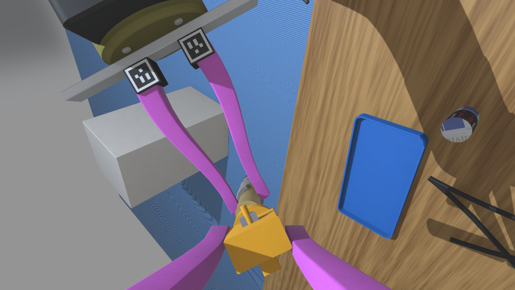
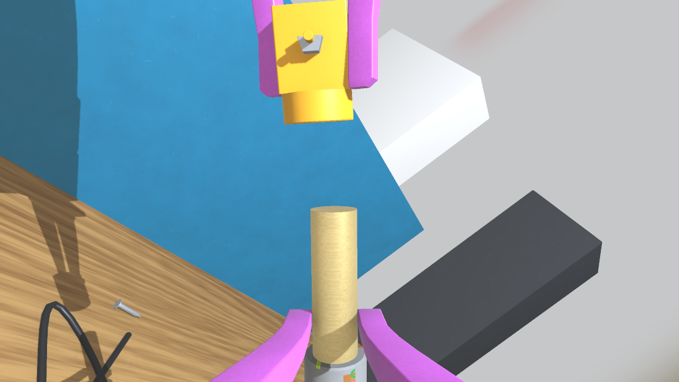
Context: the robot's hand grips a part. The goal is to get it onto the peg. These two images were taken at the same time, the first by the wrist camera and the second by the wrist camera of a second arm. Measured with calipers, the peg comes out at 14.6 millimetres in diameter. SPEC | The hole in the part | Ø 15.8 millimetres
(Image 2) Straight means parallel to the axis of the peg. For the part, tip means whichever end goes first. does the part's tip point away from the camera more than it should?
yes
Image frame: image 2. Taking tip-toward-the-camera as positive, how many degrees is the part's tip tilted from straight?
-5 degrees
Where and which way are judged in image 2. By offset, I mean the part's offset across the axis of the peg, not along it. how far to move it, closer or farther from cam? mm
closer, 2.5 mm
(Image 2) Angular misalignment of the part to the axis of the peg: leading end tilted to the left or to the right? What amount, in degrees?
3 deg right
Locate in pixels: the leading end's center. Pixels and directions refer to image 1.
[257, 227]
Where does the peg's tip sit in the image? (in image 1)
[248, 213]
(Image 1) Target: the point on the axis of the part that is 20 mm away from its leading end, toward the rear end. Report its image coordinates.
[257, 236]
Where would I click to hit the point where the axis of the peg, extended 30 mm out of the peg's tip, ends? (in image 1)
[246, 229]
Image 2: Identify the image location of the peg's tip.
[333, 209]
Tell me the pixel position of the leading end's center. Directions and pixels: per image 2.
[319, 122]
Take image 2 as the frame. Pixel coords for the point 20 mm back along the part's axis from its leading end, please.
[314, 55]
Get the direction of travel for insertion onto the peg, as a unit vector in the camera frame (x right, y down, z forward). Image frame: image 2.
[0.01, 1.00, 0.10]
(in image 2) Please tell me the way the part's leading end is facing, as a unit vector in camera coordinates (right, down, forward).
[0.06, 0.98, 0.18]
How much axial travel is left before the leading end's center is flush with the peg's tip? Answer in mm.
27.1 mm
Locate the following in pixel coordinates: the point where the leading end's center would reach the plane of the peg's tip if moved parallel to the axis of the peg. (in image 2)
[320, 208]
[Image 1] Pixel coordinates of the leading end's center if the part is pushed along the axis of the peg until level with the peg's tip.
[257, 213]
